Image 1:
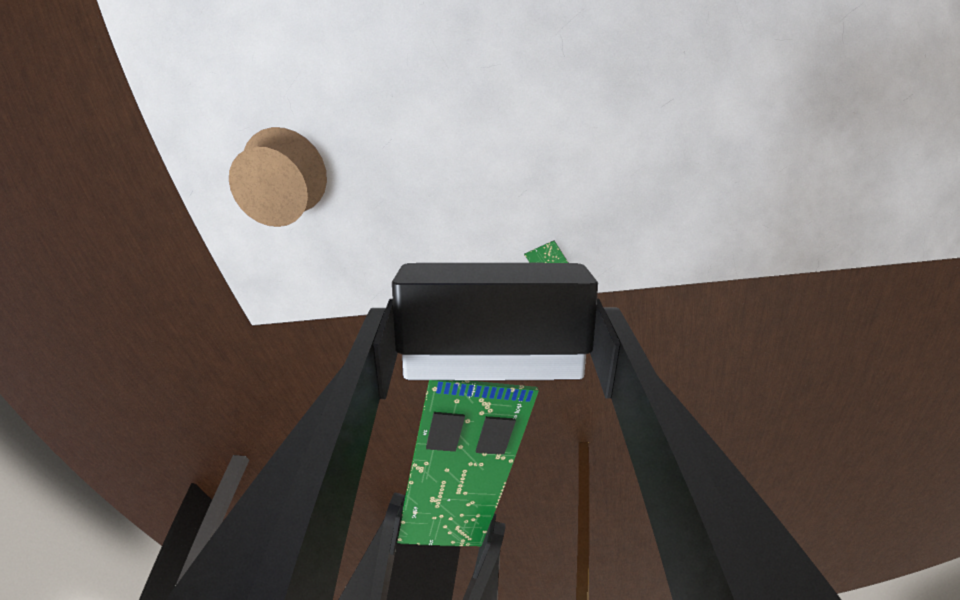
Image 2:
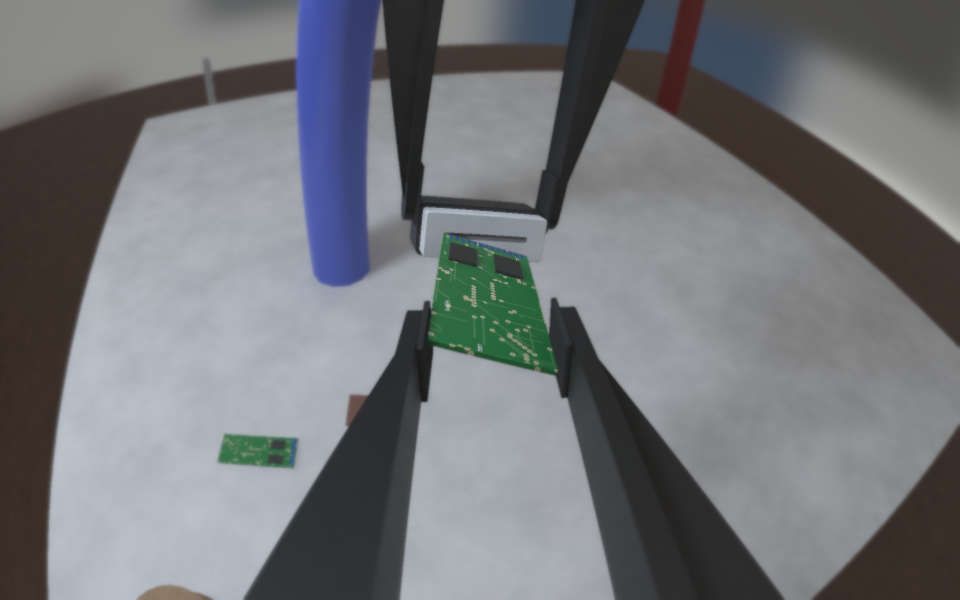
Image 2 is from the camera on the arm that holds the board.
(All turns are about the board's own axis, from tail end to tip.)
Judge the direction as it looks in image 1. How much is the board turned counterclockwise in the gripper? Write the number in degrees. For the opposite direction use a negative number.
18
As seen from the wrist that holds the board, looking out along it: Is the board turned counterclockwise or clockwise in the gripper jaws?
Clockwise
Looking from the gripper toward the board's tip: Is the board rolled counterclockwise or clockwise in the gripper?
Clockwise
